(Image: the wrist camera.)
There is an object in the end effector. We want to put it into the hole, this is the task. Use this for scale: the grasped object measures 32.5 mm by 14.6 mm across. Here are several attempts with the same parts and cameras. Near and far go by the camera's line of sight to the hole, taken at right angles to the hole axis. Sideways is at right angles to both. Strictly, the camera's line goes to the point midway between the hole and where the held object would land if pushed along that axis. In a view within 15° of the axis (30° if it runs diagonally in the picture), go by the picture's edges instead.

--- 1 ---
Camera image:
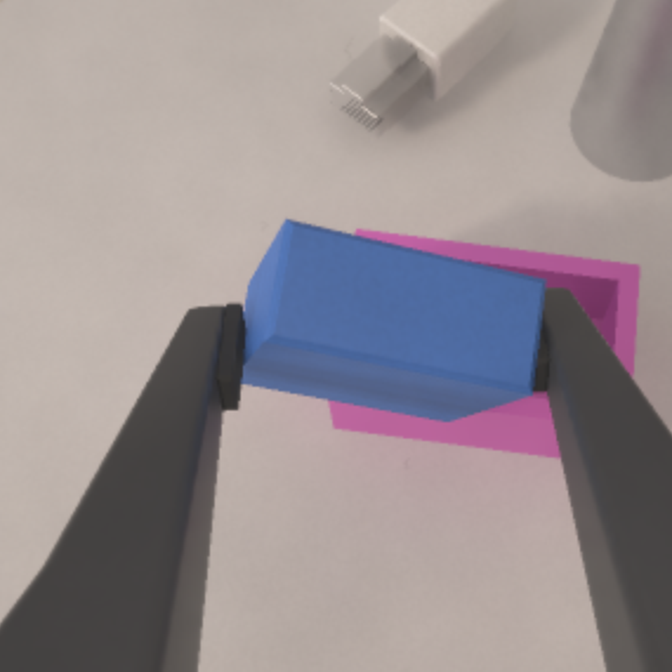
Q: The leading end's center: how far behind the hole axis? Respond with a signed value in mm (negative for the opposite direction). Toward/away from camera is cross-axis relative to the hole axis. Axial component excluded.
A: -8
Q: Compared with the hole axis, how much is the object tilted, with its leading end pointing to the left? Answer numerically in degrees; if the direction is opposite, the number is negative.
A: 16
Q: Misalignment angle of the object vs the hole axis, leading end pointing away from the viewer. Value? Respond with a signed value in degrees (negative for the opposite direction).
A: 13
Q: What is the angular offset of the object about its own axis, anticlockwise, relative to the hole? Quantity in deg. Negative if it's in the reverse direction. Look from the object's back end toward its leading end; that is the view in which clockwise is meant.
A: 1
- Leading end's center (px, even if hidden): (348, 355)
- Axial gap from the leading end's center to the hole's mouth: 6 mm

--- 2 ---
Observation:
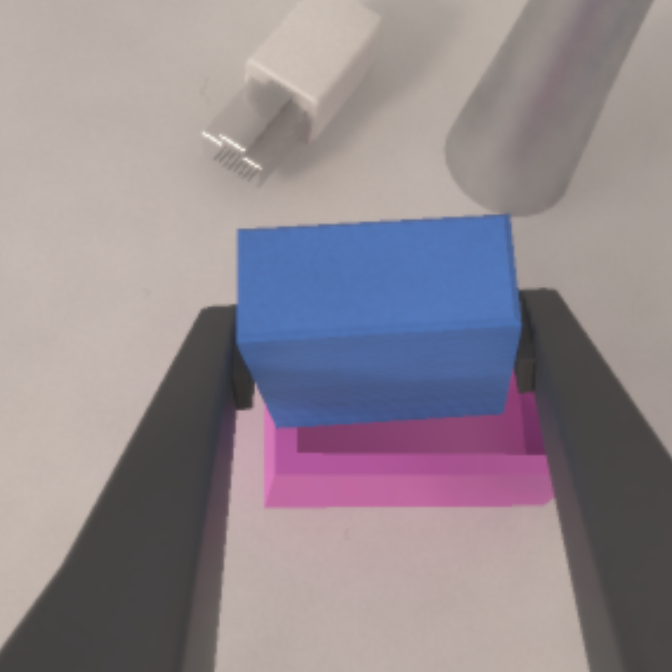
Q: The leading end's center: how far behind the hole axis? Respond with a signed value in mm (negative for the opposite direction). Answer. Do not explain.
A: -4
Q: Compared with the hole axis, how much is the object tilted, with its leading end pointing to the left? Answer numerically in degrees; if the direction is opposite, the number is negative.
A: -11
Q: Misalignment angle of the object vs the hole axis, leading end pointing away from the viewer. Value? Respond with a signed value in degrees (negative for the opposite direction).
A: 8
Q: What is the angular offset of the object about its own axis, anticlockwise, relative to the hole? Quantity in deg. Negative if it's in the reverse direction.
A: 0
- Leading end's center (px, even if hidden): (388, 375)
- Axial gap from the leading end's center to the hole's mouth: 4 mm

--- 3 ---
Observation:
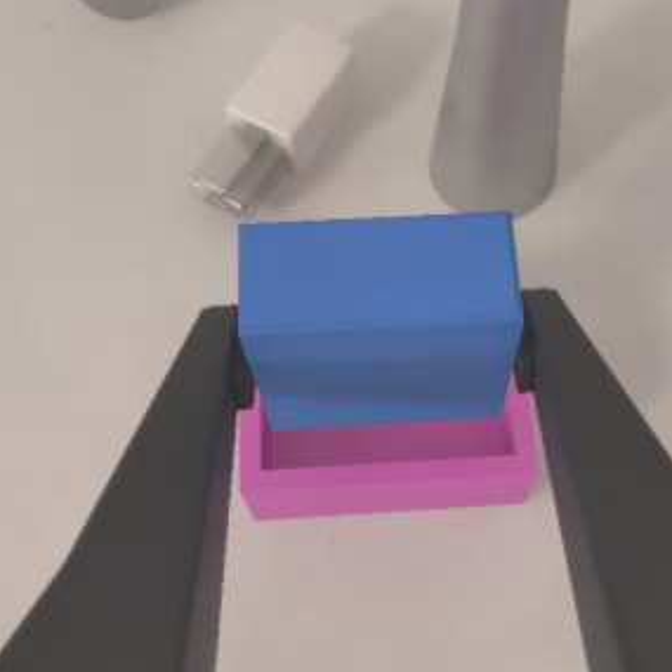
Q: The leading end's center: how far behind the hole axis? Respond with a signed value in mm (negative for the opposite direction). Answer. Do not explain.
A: -3
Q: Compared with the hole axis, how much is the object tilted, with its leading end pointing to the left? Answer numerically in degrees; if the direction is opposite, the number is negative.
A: 0
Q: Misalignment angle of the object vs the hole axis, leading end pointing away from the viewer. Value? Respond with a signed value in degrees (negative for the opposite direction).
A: 0
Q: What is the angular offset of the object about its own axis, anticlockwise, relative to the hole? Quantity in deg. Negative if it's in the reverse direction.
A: 0
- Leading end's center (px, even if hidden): (385, 379)
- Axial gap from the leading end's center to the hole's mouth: 14 mm

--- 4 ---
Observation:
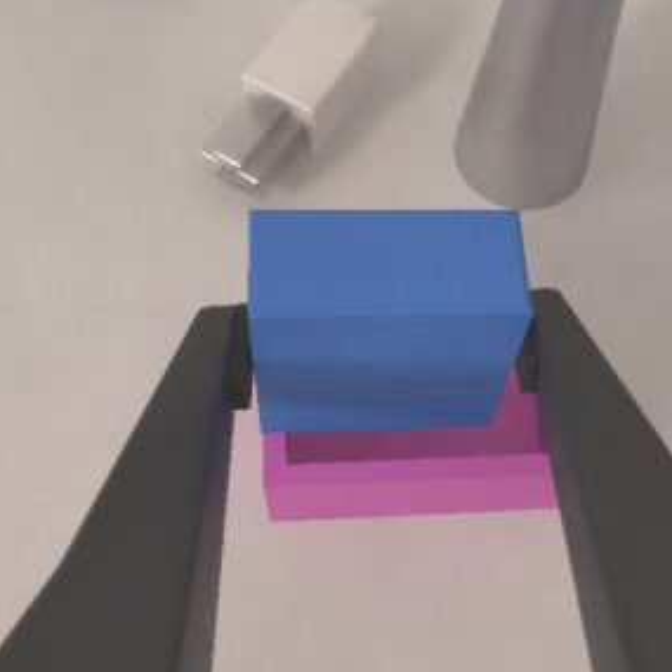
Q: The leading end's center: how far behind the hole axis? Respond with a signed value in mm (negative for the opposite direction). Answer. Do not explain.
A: -1
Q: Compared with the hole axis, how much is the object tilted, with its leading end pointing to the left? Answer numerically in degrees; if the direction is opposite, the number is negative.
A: 0
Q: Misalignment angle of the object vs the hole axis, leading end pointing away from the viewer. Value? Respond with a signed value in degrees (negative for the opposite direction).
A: -3
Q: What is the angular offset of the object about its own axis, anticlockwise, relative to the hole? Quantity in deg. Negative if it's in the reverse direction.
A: 0
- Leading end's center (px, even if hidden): (374, 386)
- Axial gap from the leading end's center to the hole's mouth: 1 mm

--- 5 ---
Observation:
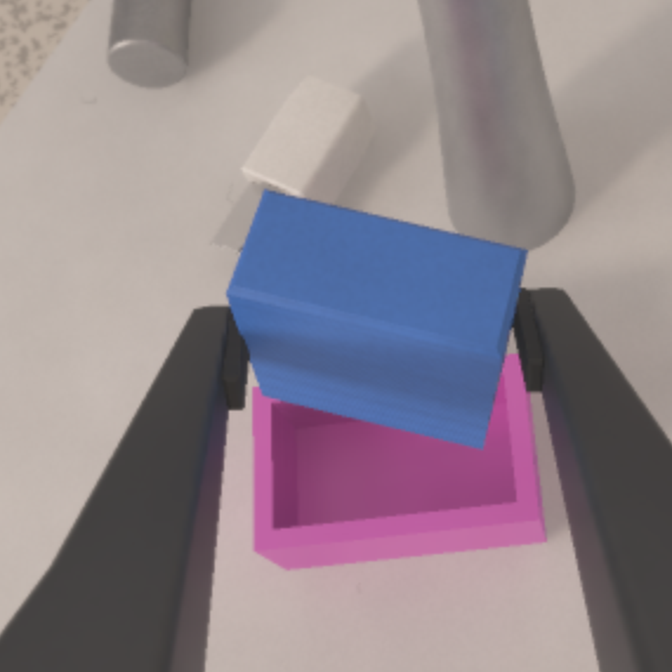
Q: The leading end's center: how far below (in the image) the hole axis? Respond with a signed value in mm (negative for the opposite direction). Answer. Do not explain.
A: -5
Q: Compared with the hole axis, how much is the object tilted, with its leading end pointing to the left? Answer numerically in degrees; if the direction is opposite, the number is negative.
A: 11
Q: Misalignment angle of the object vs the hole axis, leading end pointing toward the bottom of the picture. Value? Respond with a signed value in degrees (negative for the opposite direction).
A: 2
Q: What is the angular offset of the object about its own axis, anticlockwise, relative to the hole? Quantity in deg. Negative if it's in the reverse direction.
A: -18
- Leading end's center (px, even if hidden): (385, 379)
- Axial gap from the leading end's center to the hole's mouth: 21 mm

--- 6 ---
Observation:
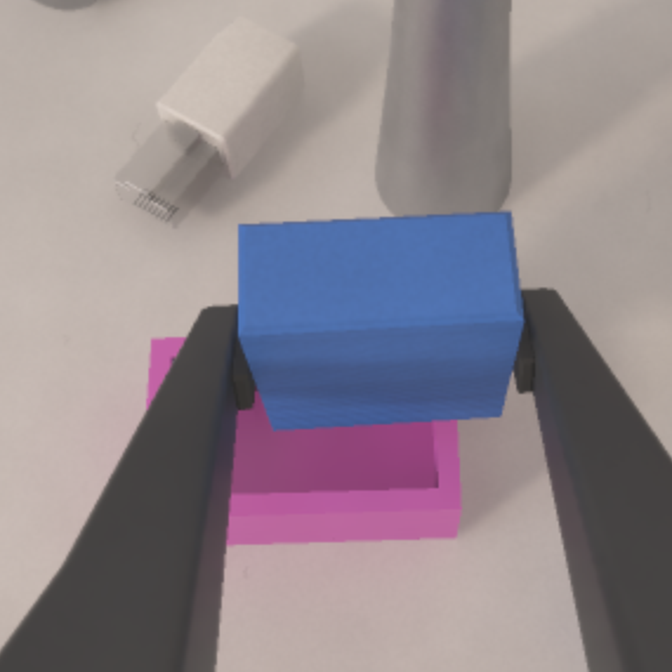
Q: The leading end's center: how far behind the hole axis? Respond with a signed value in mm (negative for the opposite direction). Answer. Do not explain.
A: 2
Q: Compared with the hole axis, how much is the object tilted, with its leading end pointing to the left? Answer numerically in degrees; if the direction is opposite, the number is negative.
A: 0
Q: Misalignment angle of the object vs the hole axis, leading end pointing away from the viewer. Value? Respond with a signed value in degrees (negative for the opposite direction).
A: 0
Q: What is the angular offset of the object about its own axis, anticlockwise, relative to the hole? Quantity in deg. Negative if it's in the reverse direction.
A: 2
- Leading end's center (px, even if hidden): (385, 379)
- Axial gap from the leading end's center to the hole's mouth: 5 mm

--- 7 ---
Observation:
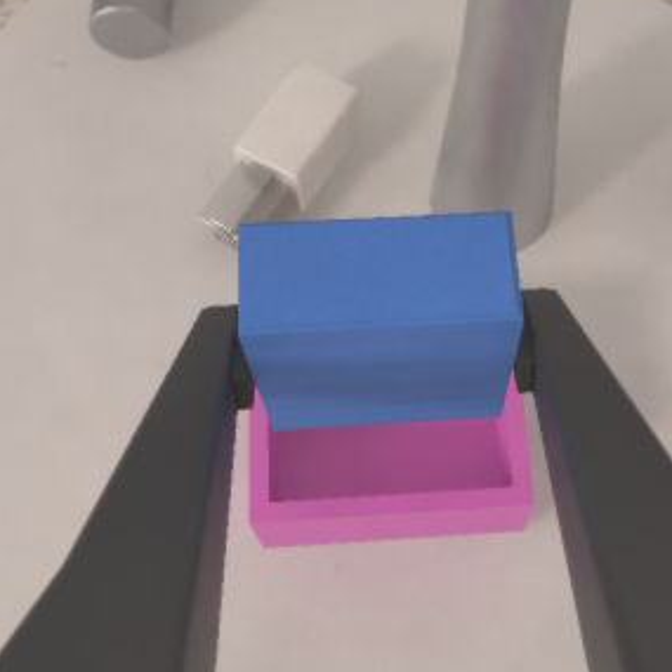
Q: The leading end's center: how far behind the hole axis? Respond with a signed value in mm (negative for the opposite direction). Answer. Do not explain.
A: 0
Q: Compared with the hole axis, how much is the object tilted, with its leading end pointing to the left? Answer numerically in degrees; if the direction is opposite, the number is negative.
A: 0
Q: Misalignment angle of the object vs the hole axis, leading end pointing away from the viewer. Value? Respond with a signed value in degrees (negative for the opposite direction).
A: 0
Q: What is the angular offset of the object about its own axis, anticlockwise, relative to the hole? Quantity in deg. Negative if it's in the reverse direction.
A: 0
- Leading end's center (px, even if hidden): (385, 379)
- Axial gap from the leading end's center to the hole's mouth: 23 mm

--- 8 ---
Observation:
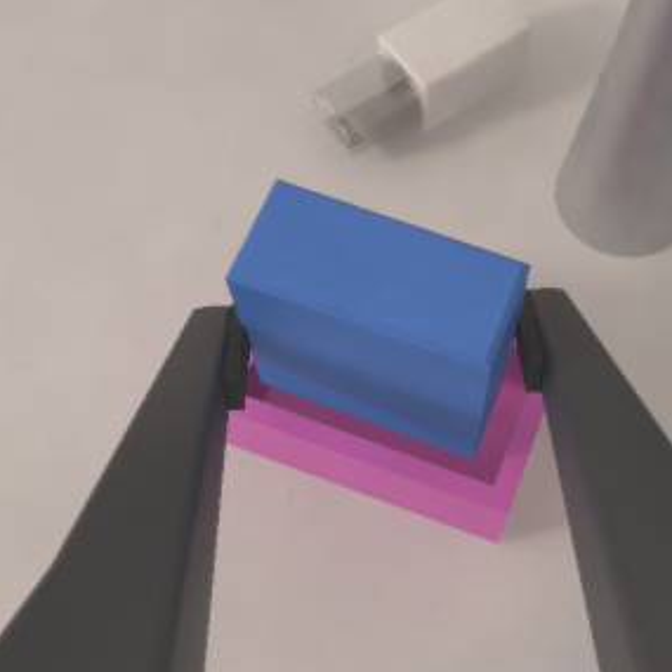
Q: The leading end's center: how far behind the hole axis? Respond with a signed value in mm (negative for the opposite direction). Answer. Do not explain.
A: -2
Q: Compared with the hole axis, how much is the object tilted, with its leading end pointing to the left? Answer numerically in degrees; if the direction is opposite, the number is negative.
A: 0
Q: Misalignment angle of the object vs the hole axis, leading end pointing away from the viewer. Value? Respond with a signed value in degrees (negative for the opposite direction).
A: 0
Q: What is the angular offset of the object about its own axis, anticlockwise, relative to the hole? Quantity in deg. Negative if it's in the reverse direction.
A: 0
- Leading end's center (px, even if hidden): (385, 379)
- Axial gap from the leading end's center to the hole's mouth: 2 mm
